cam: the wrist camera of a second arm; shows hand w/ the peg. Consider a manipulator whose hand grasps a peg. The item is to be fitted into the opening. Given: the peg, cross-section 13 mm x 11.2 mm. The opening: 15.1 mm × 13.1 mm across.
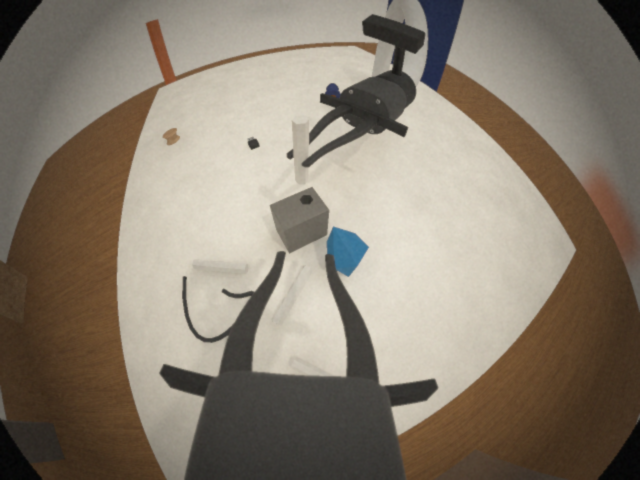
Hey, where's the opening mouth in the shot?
(306, 199)

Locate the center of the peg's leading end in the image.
(301, 180)

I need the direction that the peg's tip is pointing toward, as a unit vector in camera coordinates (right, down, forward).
[-0.04, 0.44, 0.90]

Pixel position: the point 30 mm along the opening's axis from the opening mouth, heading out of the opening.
(305, 180)

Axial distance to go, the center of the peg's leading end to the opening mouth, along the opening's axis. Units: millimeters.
27.4 mm

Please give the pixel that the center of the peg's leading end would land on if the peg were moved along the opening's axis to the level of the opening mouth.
(303, 197)

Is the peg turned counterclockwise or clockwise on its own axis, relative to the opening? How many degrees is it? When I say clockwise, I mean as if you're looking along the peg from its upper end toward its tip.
counterclockwise, 7°

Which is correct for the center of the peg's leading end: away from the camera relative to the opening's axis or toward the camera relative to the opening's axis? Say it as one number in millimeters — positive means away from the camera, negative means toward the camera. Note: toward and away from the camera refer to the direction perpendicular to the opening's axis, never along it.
+3.1

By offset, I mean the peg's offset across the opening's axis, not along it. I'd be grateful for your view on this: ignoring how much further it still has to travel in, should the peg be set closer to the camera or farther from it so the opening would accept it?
closer

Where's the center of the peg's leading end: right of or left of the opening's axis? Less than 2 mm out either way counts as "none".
left

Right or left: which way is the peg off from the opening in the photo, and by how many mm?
Left, 3.5 mm

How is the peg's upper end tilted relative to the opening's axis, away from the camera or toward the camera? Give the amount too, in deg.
toward, 2°

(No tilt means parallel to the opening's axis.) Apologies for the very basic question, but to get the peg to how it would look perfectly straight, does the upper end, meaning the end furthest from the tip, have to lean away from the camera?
Yes
